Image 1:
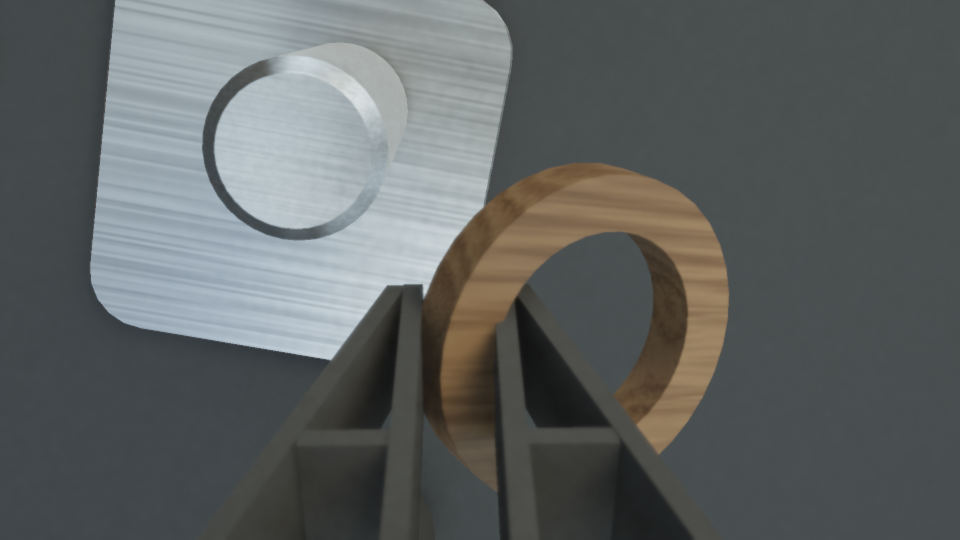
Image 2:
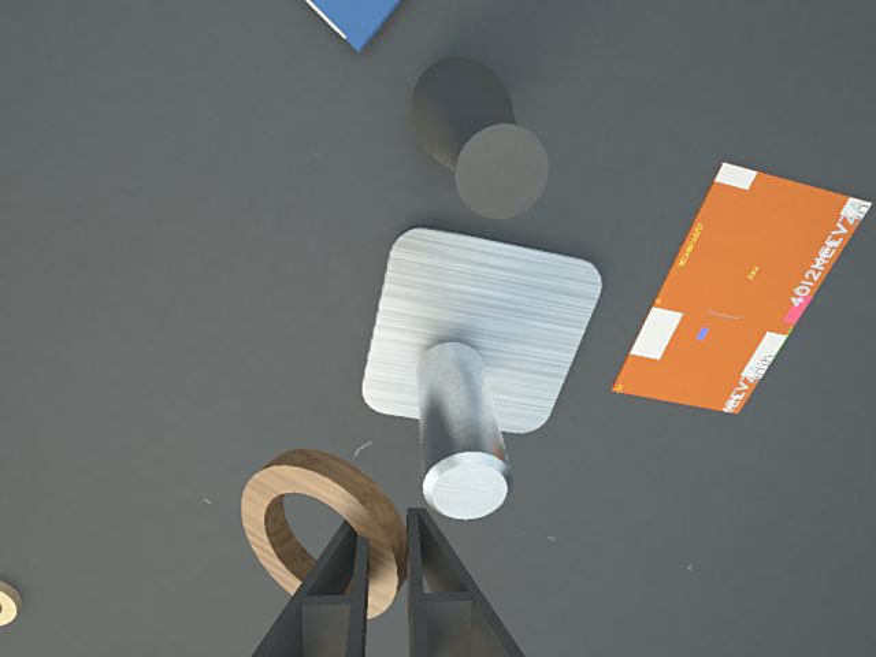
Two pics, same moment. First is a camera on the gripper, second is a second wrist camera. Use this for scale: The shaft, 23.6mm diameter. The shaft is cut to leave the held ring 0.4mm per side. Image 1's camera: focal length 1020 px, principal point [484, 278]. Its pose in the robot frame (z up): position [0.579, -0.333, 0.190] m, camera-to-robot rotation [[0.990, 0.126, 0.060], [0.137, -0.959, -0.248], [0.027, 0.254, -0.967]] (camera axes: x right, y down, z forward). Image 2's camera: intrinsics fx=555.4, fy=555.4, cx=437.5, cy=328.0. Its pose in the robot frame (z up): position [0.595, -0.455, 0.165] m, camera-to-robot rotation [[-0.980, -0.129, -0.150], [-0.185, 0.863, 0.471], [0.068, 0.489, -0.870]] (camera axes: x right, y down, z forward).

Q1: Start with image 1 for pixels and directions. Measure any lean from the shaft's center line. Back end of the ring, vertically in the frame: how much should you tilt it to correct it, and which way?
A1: 5°, up

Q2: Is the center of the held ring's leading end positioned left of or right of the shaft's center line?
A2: right

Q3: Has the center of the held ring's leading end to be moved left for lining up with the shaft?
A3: yes

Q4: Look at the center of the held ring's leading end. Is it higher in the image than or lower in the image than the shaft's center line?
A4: lower

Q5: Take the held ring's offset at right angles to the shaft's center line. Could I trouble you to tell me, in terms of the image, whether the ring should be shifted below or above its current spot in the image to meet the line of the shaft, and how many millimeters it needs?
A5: Above, 15.7 mm

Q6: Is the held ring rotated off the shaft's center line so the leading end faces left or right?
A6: left
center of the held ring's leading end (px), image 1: [563, 326]
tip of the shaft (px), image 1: [293, 152]
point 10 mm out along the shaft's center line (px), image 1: [279, 163]
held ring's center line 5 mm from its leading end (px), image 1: [590, 342]
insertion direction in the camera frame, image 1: [-0.03, -0.25, 0.97]
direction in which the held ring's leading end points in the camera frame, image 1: [-0.50, -0.30, 0.82]
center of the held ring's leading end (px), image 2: [332, 525]
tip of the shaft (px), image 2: [469, 492]
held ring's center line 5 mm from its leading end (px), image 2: [317, 542]
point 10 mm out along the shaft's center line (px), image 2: [474, 523]
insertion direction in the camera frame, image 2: [-0.07, -0.49, 0.87]
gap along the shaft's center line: 0.0237 m
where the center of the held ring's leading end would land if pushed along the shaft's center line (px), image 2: [342, 446]
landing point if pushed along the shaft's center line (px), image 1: [544, 272]

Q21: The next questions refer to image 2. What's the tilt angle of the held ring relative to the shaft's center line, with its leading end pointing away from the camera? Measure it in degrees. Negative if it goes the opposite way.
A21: 7

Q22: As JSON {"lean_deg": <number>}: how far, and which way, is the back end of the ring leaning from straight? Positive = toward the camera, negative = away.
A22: {"lean_deg": 7}
